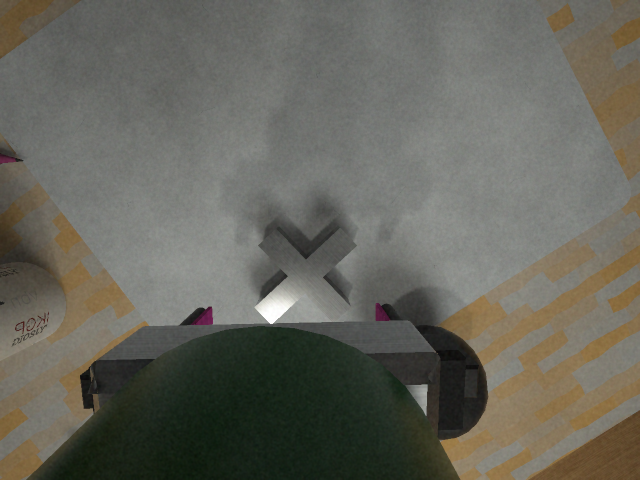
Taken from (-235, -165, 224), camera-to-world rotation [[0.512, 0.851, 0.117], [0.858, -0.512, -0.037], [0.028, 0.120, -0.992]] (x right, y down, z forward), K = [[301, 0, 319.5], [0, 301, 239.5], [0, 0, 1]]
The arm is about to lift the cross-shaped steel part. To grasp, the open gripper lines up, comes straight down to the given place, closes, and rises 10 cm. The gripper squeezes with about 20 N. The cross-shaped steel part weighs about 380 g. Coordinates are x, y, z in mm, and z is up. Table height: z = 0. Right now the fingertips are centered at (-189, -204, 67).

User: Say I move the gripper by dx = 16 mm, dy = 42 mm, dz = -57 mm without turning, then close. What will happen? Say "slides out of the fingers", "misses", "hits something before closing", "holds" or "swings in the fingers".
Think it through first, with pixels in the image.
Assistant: Open fingertips: (299, 275) and (419, 273)
Their height above the table: 10 mm
Way in: a finger hits the cross-shaped steel part at (297, 285).
Answer: hits something before closing
